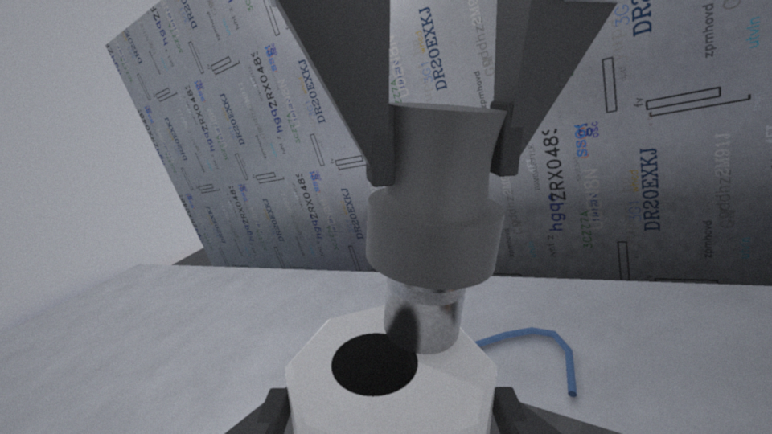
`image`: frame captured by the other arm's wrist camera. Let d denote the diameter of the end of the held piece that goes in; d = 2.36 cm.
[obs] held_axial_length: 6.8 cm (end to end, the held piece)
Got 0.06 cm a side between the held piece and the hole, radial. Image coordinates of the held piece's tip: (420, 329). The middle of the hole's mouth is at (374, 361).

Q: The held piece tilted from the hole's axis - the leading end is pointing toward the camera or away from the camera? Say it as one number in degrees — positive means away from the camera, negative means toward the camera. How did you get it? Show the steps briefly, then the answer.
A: Leading end at (420, 329)
50 mm back along its center line: (438, 175)
If it were straight, that would be at (424, 175)
The difference has a component of 0.8 px away from the camera
At about 0.98 px/mm, that's 0.8 / 0.98 = 0.8 mm
Its back end leans asin(0.8 / 50) = 1° that way, so its leading end points toward the camera
Answer: -1
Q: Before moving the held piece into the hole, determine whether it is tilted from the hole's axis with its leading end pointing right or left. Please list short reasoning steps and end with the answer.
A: Leading end at (420, 329)
50 mm back along its center line: (438, 175)
If it were straight, that would be at (424, 175)
The difference has a component of 14.3 px right
At about 3.75 px/mm, that's 14.3 / 3.75 = 3.8 mm
Its back end leans asin(3.8 / 50) = 4° that way, so its leading end points left
Answer: Left
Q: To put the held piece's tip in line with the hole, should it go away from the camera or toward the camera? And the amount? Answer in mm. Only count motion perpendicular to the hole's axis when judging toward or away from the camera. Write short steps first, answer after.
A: Leading end at (420, 329), hole at (374, 361)
Gap along the axis ≈ 1.0 mm
Pushed straight in, it lands at (420, 332)
Its miss has a component of 29.4 px away from the camera
Scale that way ≈ 2.29 px/mm
Offset = 29.4 / 2.29 = 12.8 mm
Answer: Toward, 12.8 mm
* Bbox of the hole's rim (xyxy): [330, 332, 418, 396]
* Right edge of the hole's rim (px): (418, 361)
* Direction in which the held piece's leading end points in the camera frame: [-0.06, 0.94, 0.34]
